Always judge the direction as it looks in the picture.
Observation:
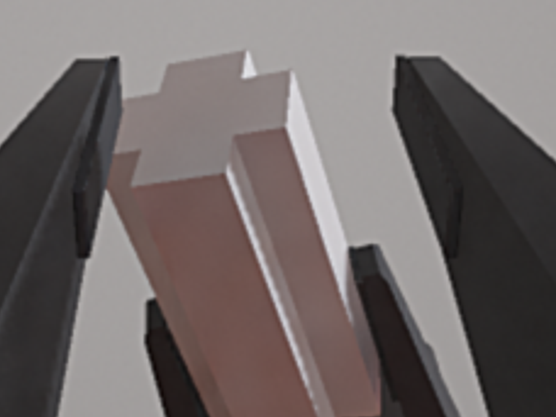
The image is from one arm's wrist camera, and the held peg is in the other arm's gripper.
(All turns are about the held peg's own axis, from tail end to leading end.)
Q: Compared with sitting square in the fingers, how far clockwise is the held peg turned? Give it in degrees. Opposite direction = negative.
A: 10
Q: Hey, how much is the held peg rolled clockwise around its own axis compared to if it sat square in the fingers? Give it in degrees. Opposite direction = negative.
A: 10
